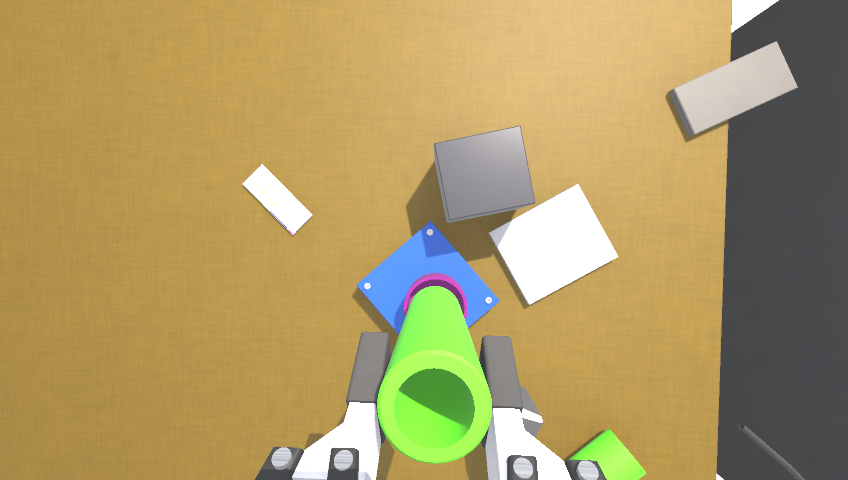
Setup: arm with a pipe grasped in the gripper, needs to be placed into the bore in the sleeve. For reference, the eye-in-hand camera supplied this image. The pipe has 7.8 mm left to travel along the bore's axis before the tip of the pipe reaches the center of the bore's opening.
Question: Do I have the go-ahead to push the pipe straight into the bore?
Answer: Yes. It's lined up and straight, so push it straight in.
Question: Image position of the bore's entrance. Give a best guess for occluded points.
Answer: (435, 308)
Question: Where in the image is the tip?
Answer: (434, 311)
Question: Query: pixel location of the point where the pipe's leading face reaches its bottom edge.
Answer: (434, 337)
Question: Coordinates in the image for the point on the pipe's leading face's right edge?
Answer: (460, 311)
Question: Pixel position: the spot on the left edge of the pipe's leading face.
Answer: (409, 311)
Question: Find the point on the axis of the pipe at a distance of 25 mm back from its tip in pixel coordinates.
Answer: (434, 321)
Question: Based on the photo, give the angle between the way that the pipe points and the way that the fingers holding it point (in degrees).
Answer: 35.0
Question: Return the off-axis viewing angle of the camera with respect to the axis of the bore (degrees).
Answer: 11.0
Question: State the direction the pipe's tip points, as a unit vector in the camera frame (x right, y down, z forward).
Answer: [0.03, -0.01, 1.00]
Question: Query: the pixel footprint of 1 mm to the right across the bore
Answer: 1.6
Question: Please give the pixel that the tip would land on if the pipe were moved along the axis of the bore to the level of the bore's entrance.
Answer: (434, 309)
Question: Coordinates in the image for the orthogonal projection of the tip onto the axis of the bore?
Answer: (435, 310)
